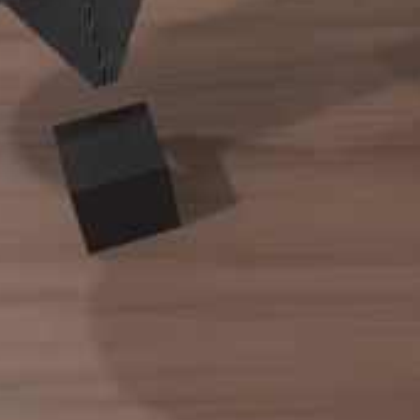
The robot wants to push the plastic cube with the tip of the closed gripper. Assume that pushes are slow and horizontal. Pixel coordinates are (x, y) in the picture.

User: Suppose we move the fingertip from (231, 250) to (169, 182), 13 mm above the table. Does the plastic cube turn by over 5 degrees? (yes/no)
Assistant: yes
